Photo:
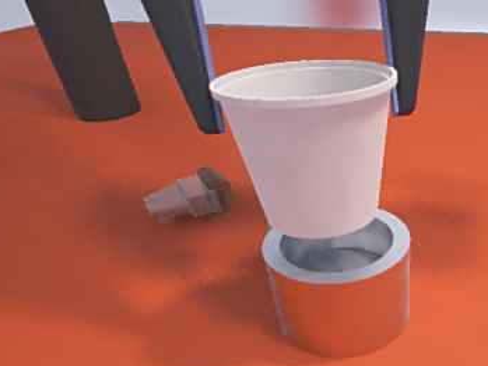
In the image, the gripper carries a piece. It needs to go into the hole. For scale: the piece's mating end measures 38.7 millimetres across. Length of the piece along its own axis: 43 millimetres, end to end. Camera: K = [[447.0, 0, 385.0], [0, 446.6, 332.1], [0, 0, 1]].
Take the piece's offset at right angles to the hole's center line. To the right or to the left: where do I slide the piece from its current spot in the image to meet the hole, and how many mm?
To the right, 4 mm
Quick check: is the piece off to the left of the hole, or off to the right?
It's off to the left.
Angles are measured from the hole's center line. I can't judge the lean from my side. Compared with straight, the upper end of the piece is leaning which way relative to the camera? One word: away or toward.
away
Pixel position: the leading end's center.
(322, 212)
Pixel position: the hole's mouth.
(336, 239)
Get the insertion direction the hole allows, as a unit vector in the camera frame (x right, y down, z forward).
[0.03, 0.73, 0.69]
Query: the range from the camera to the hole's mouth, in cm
17.2 cm
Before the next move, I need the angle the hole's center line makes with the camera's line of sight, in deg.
59 deg
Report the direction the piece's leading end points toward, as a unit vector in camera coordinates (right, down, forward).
[0.04, 0.76, 0.65]
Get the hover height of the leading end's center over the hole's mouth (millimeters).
12 mm
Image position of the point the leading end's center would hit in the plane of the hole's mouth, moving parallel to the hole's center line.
(326, 240)
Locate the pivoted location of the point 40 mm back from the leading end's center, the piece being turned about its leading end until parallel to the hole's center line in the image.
(306, 88)
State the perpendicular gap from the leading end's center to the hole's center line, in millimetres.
4 mm
